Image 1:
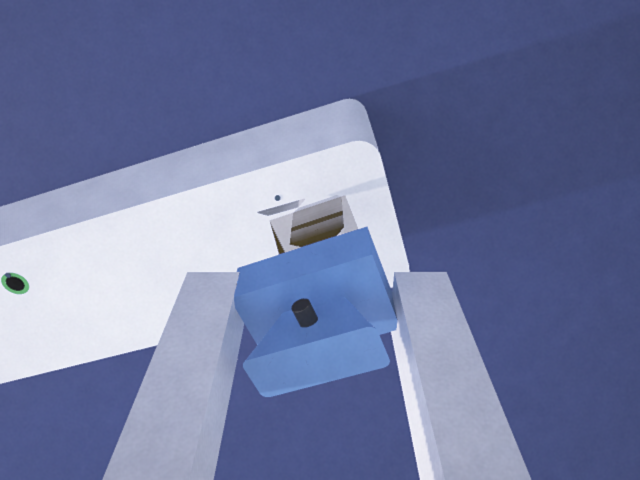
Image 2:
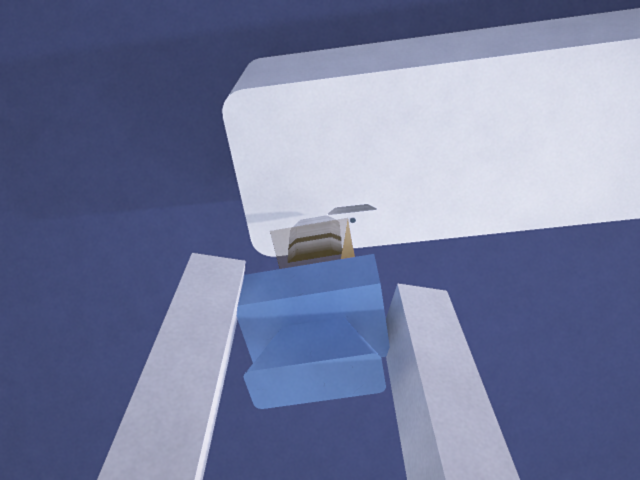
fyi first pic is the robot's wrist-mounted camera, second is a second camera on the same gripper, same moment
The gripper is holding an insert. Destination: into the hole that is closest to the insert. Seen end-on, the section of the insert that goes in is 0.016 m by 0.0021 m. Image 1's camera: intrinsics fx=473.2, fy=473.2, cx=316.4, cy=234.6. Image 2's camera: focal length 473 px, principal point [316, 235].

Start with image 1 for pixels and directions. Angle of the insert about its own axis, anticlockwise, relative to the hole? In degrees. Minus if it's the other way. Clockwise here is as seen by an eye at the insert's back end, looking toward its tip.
4
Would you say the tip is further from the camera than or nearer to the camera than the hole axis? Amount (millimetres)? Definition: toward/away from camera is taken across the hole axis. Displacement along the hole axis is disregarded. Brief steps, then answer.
Image 1: tip at [318, 203], hole at [281, 208]
Image 2: tip at [313, 219], hole at [351, 209]
Let g be the gap along the axis, d the offset away from image 1's camera, and s the offset to the right in image 1
s ≈ 11.5 mm
In image 1 it looks -3.0 mm out along the axis: 0.47 g + 0.88 d - 0.07 s = -3.0
In image 2 it looks 1.7 mm out along the axis: 0.46 g - 0.81 d - 0.36 s = 1.7
Solving: g = 4.3 mm, d = -4.8 mm
Final answer: 4.8 mm nearer
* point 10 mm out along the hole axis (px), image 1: [279, 223]
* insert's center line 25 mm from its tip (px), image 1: [317, 246]
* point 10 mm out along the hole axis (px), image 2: [353, 224]
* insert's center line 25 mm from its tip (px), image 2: [314, 263]
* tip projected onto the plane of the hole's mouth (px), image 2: [313, 213]
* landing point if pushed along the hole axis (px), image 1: [318, 197]
